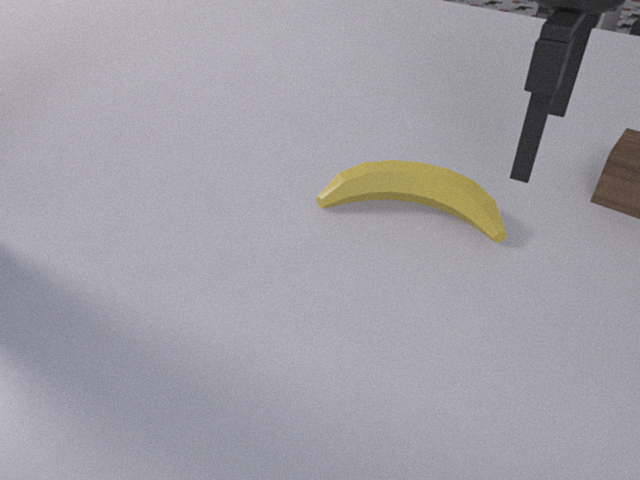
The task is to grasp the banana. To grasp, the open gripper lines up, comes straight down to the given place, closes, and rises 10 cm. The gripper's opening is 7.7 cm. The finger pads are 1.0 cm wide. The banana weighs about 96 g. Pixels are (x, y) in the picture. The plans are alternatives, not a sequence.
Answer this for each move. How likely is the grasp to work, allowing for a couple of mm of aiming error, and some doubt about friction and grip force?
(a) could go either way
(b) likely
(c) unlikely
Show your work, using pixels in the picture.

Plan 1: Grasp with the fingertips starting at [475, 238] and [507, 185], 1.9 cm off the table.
Way in: clear.
The fingers overlap it by 0.5 cm from their tips.
They meet a corner or a slope.
That's too steep for friction to hold.
Answer: c

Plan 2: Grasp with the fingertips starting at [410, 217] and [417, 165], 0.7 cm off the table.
Way in: clear.
The fingers overlap it by 2.4 cm from their tips.
Width at the pads: 3.5 cm
Once gripped, the pads press on it about 5° from head-on.
Weight: about 96 g
Center of mass: [414, 189], 1.0 cm horizontally from the middle of where it's gripped
The pads can hold that.
Answer: b

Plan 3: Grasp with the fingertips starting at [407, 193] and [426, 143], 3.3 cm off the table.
Way in: clear.
Between the pads: nothing. They close 0.3 cm short of it.
Answer: c
